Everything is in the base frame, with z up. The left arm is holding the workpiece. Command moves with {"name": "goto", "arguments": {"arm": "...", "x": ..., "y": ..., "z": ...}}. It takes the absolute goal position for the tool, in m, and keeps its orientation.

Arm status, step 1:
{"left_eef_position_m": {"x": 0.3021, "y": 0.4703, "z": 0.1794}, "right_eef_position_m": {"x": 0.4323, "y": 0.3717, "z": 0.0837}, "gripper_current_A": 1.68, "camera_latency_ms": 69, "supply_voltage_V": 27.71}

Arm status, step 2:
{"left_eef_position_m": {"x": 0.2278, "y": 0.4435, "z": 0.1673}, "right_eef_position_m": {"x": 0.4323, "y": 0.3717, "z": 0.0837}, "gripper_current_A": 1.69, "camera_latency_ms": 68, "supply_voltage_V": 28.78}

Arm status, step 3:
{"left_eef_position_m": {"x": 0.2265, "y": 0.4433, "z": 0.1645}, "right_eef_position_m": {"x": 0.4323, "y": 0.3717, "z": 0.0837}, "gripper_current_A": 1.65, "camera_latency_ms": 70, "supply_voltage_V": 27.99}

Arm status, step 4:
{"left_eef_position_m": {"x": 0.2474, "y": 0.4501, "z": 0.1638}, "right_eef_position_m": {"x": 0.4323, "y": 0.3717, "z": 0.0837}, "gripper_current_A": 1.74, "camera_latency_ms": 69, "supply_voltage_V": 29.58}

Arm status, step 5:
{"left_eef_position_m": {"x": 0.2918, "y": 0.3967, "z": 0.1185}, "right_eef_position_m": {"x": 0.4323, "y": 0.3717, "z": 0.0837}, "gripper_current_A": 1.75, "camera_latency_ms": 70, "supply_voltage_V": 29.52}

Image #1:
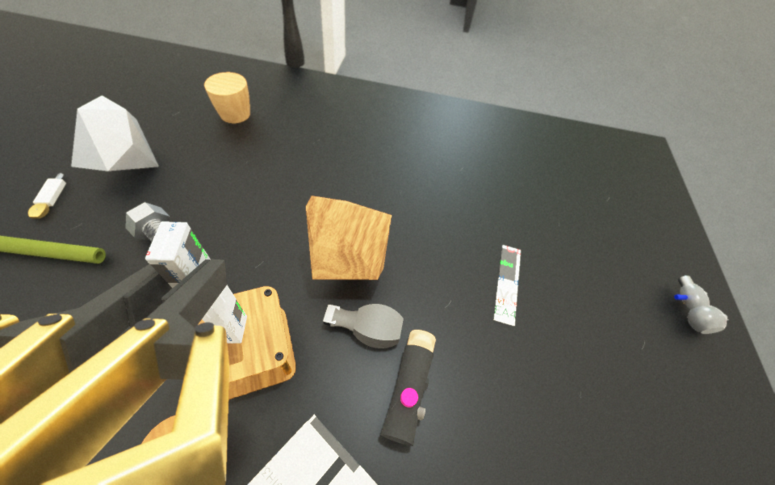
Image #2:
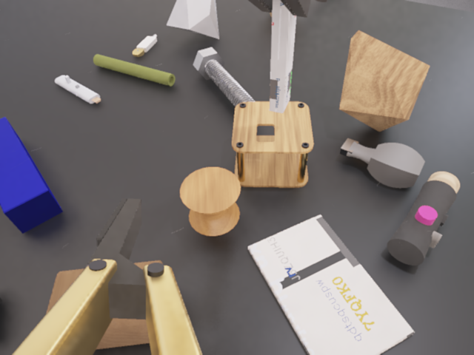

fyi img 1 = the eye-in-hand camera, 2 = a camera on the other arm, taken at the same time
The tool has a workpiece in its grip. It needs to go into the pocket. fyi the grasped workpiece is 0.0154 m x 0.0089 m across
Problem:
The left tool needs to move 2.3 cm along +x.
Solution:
{"name": "goto", "arguments": {"arm": "left", "x": 0.3148, "y": 0.3967, "z": 0.1185}}

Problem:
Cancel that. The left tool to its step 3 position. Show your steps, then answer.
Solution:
Now at {"x": 0.2918, "y": 0.3967, "z": 0.1185}
Move by {"x": -0.0653, "y": 0.0466, "z": 0.0460}
x: 0.2918 - 0.0653 = 0.2265
y: 0.3967 + 0.0466 = 0.4433
z: 0.1185 + 0.0460 = 0.1645
Answer: {"name": "goto", "arguments": {"arm": "left", "x": 0.2265, "y": 0.4433, "z": 0.1645}}
